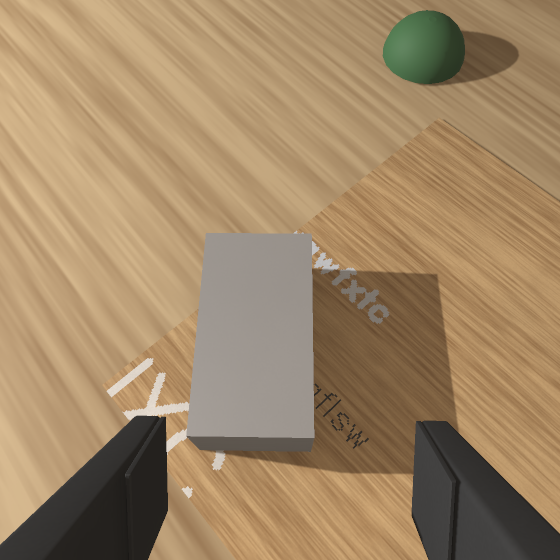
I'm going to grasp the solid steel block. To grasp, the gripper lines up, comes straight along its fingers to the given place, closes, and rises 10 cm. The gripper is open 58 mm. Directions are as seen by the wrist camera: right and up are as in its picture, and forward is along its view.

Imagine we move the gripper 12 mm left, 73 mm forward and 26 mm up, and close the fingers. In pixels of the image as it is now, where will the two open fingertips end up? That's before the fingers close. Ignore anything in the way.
(177, 325) and (330, 327)

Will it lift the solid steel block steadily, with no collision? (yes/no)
yes

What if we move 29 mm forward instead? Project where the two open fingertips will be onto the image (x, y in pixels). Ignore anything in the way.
(188, 428) and (387, 432)
